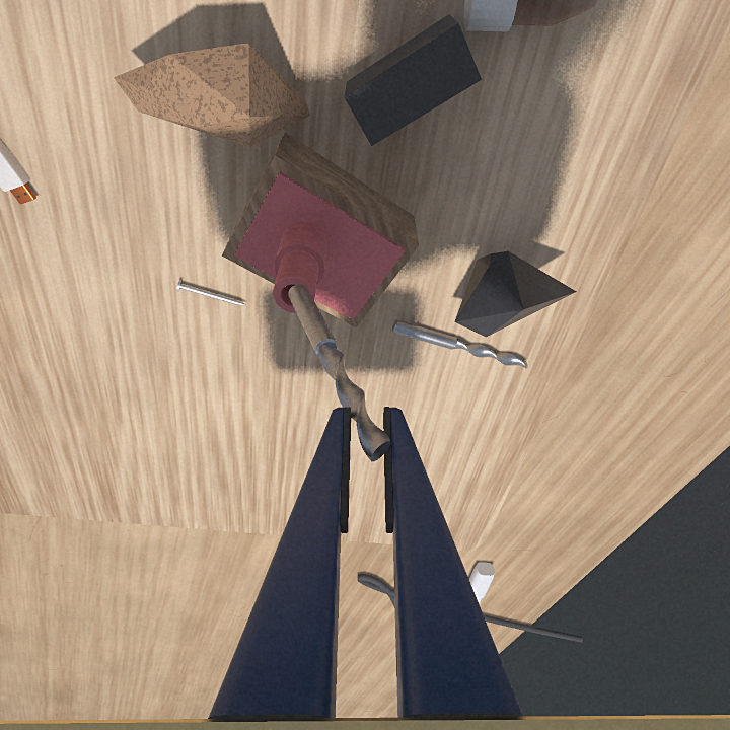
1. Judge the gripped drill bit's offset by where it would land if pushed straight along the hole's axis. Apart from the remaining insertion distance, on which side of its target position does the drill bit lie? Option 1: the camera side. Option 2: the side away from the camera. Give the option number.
1

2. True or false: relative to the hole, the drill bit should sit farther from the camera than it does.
True

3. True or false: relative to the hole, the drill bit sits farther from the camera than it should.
False

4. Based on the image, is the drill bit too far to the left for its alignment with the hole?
No

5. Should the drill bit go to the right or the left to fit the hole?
It should go to the left.

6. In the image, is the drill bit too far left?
No

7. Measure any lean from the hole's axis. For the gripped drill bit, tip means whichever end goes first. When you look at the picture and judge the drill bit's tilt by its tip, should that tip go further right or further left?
The tip should go further right.
